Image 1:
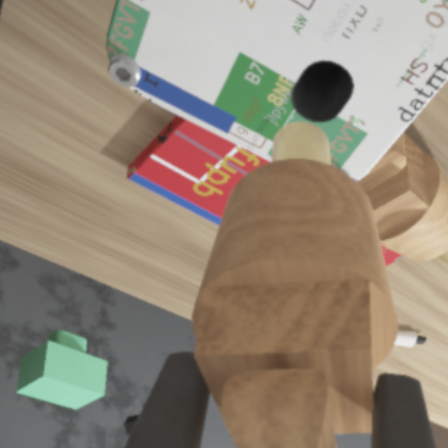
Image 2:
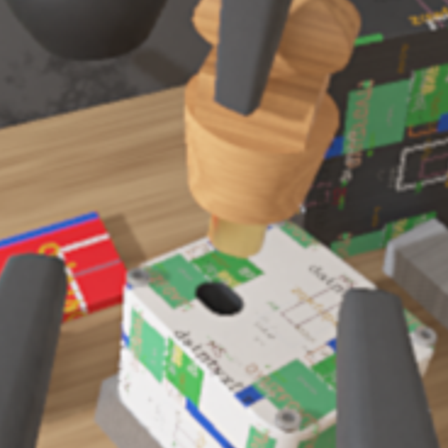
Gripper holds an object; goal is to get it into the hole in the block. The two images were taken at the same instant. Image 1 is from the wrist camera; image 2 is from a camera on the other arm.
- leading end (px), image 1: [302, 152]
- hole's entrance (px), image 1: [321, 92]
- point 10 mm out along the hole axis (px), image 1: [316, 124]
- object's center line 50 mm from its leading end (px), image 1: [294, 361]
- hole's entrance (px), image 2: [219, 298]
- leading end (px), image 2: [235, 241]
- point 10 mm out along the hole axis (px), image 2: [223, 271]
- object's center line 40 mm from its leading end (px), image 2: [259, 120]
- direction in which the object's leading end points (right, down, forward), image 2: [-0.13, 0.64, 0.75]
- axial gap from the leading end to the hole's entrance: 20.3 mm
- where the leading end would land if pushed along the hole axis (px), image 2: [226, 296]
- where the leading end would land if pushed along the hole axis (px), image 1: [314, 86]
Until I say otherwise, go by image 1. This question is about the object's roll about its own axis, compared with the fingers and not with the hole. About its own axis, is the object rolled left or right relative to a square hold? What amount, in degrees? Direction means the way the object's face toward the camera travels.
left, 10.1°
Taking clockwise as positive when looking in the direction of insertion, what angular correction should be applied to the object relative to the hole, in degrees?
34.4°
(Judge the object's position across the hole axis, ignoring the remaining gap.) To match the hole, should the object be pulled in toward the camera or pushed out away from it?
Pushed out
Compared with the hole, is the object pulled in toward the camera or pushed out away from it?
Pulled in
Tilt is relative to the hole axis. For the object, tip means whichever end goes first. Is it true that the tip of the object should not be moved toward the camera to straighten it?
No
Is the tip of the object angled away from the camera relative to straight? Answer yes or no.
yes
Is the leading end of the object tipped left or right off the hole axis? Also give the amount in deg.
left, 5.4°
